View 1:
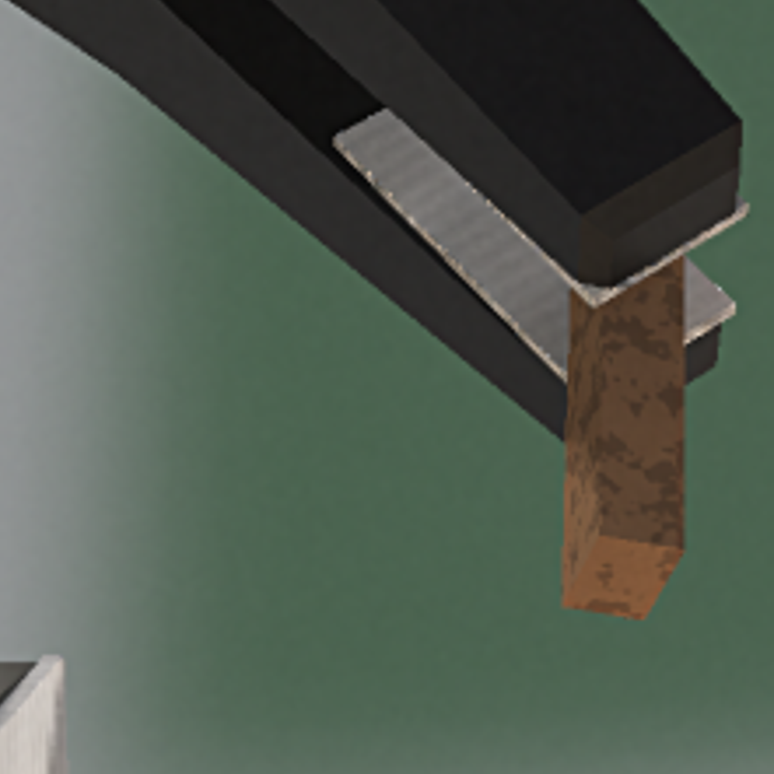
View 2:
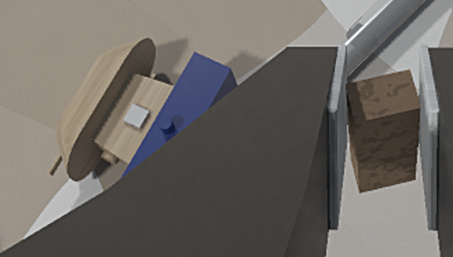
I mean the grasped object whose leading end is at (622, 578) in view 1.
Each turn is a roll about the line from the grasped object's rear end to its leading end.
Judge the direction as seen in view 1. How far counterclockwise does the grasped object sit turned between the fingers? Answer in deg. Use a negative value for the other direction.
-14

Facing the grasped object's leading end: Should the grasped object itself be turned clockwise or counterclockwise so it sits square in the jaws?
counterclockwise

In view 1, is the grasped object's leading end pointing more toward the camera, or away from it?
toward

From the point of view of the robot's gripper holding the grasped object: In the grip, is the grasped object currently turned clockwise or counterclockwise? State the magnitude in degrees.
counterclockwise, 14°
